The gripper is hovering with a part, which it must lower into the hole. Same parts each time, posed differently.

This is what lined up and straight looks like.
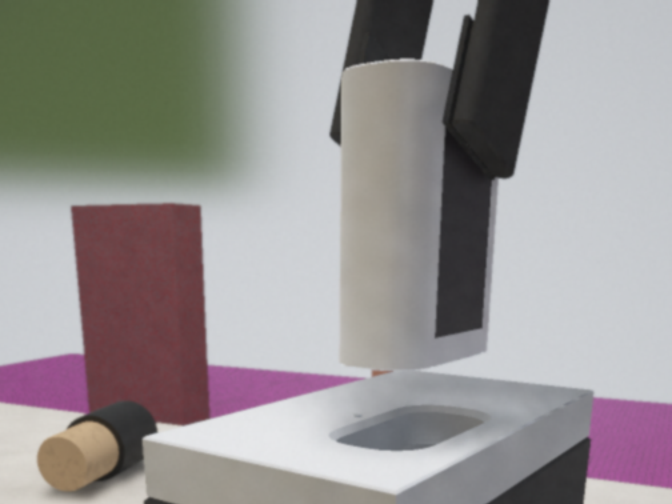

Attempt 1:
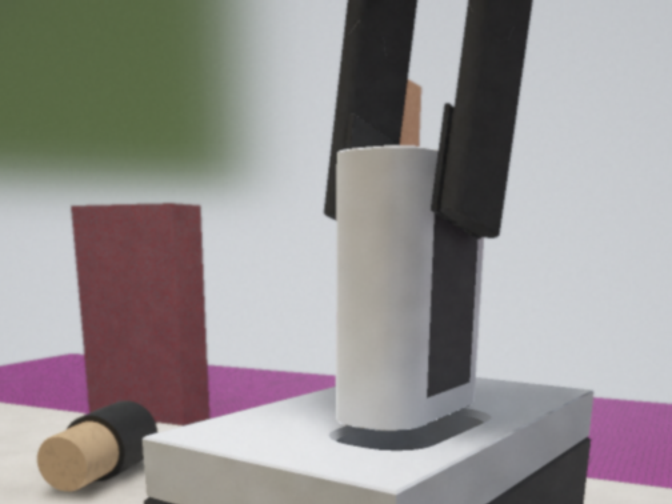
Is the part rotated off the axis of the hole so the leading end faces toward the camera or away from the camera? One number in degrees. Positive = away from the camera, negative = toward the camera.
-0.1
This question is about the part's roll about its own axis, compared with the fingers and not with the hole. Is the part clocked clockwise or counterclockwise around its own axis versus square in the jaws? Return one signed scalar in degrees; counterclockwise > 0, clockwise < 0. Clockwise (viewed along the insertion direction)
0.0
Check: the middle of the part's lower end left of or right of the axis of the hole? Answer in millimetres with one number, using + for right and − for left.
-1.2
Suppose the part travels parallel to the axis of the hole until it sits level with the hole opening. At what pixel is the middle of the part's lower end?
[408, 419]
